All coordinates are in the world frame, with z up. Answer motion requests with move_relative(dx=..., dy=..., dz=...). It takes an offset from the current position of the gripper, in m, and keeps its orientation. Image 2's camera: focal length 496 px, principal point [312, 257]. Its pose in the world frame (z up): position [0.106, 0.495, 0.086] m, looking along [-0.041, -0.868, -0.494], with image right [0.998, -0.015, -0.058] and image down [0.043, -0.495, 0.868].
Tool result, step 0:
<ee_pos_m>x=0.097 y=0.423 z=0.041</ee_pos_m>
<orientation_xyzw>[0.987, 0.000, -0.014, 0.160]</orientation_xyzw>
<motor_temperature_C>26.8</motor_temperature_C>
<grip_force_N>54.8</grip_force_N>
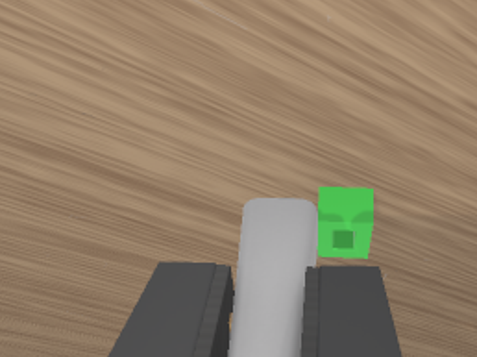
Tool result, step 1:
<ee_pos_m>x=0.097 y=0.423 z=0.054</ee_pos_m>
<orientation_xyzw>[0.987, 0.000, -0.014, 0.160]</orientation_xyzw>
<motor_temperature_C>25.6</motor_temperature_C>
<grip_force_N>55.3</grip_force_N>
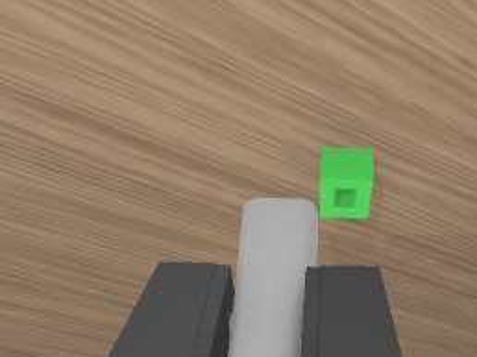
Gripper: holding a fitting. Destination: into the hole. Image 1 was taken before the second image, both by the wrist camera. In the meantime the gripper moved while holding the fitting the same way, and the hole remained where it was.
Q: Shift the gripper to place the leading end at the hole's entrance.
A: move_relative(dx=0.013, dy=-0.022, dz=-0.020)
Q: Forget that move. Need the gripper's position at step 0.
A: x=0.097 y=0.423 z=0.041
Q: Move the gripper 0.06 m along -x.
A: move_relative(dx=-0.060, dy=0.000, dz=0.000)
